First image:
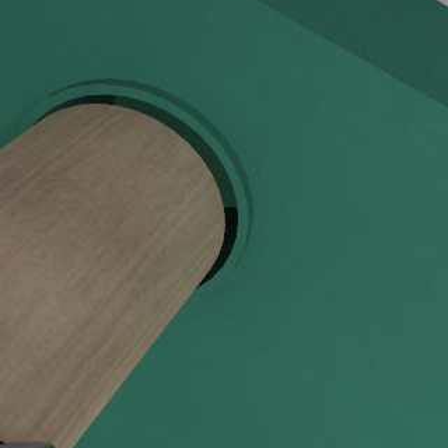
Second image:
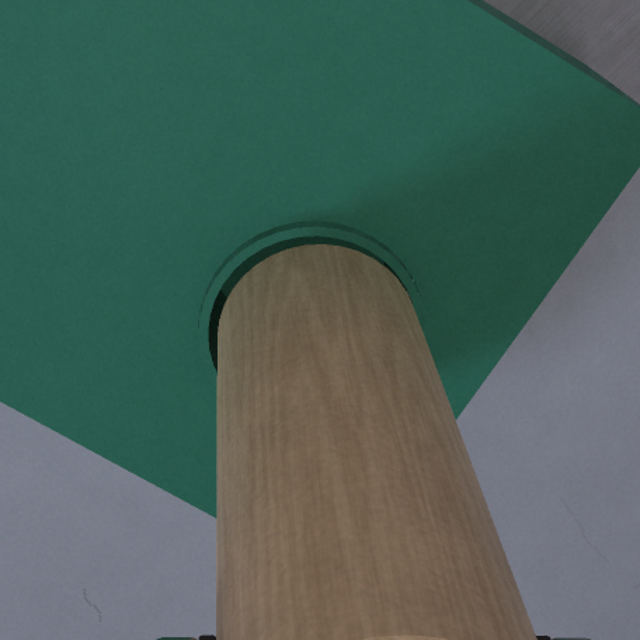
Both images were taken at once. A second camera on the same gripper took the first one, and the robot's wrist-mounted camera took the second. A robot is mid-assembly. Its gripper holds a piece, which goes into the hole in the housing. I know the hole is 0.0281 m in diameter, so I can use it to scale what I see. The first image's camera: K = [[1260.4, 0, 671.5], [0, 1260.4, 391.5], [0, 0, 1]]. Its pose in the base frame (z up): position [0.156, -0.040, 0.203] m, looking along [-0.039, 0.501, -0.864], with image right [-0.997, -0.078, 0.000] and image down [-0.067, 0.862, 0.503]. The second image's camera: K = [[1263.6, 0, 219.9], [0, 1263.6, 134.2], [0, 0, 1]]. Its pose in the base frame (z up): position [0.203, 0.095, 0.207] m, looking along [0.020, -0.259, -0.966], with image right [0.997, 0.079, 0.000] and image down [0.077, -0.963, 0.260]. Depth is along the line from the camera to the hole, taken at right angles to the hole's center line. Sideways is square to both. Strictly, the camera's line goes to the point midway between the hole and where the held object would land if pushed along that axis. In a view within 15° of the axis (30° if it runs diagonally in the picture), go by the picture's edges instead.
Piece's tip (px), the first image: (119, 206)
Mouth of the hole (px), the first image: (128, 201)
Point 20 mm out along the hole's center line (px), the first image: (63, 265)
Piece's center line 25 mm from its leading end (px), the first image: (32, 289)
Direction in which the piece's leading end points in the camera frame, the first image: [0.00, -0.50, 0.87]
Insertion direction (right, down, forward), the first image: [0.00, -0.50, 0.86]
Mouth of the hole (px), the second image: (312, 334)
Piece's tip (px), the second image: (317, 338)
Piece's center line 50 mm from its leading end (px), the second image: (357, 560)
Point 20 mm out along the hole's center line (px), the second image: (324, 403)
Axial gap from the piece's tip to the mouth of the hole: 1.5 mm
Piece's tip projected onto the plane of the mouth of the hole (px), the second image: (317, 334)
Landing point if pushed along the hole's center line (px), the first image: (123, 201)

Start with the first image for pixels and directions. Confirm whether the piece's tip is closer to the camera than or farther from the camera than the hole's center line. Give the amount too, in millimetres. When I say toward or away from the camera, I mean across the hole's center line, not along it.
Farther, 0.5 mm
